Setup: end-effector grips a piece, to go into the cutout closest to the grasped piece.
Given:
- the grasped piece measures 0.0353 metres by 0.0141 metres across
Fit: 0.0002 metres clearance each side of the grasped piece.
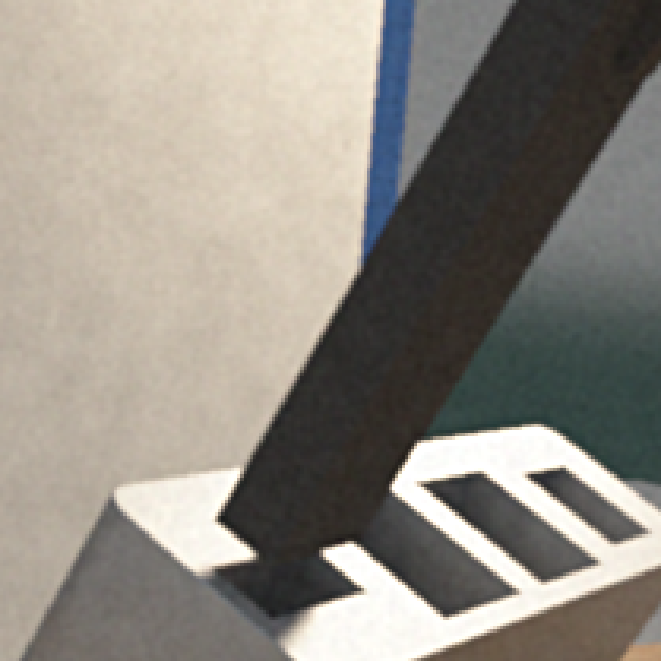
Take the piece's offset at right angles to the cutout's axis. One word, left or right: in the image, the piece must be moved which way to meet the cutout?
right
